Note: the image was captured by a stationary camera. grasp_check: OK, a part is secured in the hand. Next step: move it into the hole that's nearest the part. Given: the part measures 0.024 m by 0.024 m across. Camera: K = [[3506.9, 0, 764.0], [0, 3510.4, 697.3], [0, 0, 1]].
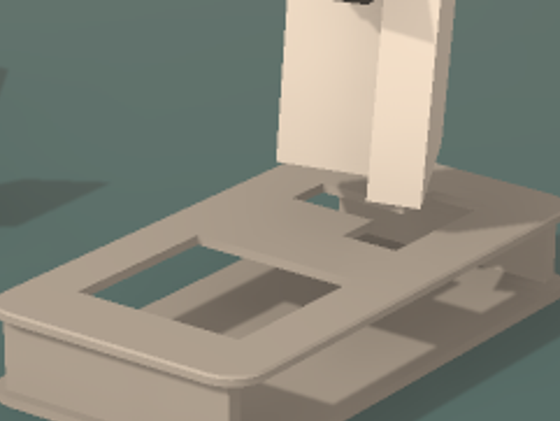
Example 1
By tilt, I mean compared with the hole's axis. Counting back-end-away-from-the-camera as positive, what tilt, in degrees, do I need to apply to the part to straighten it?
6 degrees

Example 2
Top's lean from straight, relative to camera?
6° toward the camera.

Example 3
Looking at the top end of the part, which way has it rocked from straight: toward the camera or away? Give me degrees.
Toward the camera, 6°

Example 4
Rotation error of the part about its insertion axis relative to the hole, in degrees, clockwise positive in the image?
-26

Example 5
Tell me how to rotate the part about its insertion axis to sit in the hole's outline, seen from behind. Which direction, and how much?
Clockwise, 26 degrees

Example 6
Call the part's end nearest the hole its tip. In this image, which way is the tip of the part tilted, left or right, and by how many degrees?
Left, 3 degrees

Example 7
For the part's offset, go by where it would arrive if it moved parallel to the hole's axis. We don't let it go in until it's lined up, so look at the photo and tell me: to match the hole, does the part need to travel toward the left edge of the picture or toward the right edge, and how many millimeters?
Toward the right edge, 3.0 mm

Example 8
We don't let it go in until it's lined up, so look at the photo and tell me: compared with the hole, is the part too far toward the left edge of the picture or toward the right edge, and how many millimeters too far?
Toward the left edge, 3.0 mm

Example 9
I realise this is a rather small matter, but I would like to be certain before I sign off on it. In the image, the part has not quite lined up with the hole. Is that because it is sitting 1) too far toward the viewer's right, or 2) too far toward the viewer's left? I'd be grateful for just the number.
2
